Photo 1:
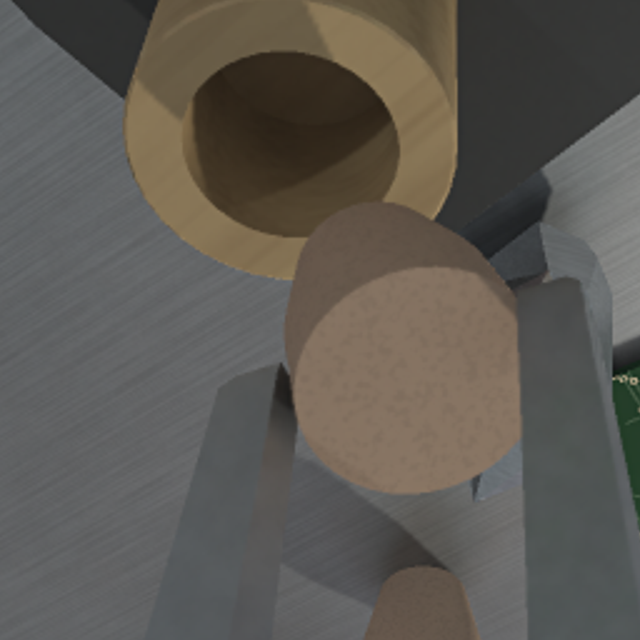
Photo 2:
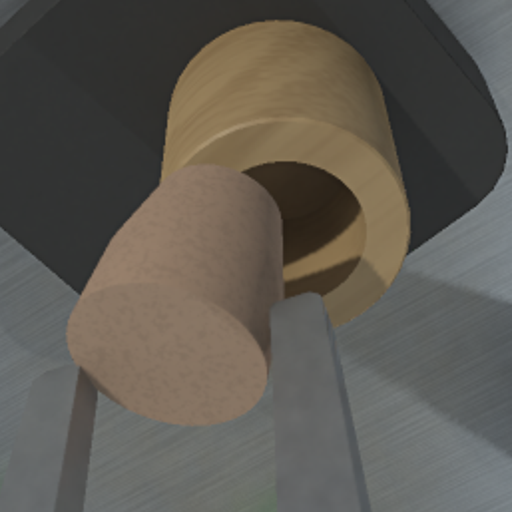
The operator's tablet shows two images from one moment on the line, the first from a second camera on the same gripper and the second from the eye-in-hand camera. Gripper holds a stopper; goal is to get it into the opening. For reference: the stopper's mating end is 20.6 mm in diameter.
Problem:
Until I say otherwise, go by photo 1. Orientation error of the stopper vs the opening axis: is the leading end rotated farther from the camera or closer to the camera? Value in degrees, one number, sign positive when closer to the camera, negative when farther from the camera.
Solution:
-13.4

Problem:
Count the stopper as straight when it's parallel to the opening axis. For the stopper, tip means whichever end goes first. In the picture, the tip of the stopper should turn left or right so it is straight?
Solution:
right

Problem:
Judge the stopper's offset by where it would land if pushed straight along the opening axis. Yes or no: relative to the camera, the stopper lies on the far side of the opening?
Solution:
Yes

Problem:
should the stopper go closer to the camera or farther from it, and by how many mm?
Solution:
closer to the camera, 7 mm

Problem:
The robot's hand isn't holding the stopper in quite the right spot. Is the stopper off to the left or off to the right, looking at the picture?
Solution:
It's off to the right.

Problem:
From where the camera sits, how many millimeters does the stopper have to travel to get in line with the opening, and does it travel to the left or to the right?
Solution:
9 mm, to the left

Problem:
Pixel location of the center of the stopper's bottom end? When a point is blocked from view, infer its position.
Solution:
(374, 275)

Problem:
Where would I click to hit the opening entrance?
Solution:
(291, 148)

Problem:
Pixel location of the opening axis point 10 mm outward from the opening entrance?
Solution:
(282, 203)

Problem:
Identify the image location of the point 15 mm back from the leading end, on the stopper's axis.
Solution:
(403, 342)

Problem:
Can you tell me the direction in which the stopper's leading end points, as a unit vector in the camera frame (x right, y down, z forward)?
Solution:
[-0.27, -0.44, 0.85]

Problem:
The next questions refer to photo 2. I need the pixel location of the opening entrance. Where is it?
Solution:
(283, 236)

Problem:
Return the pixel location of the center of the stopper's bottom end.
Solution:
(218, 216)

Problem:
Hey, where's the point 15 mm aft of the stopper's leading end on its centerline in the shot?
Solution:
(185, 304)

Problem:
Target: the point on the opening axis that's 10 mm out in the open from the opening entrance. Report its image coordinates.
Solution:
(285, 277)

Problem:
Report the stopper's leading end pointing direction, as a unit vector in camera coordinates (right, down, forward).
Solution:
[0.20, -0.72, 0.66]

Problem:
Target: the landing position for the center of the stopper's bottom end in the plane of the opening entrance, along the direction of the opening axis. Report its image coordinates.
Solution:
(219, 177)

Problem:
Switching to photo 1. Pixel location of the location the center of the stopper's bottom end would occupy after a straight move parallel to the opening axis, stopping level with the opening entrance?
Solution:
(377, 218)

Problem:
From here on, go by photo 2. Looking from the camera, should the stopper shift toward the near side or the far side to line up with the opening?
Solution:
Far side

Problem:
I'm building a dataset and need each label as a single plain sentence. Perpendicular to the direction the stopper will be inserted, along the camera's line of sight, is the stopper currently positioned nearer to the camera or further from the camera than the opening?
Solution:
It is positioned nearer to the camera.

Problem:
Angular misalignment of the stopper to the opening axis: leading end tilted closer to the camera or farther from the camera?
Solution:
closer

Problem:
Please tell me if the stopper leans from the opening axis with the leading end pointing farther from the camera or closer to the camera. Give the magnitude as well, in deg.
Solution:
11.4° closer

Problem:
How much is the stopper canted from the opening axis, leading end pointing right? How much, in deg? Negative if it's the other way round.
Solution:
+13.0

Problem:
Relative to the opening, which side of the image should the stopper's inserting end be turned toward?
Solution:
Left
